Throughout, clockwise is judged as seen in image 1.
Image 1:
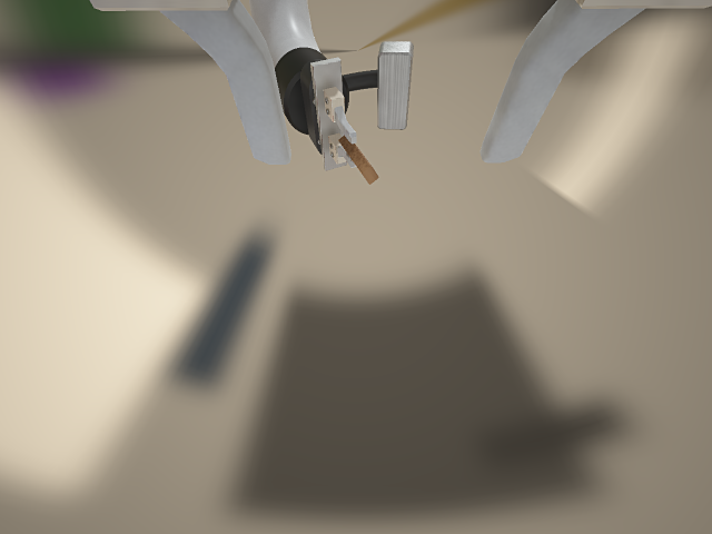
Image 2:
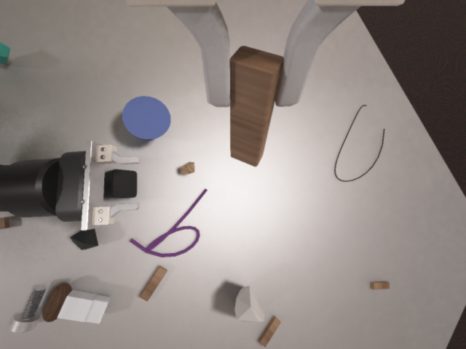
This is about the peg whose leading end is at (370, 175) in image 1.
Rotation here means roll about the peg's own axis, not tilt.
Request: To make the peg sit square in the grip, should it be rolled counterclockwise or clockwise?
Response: clockwise
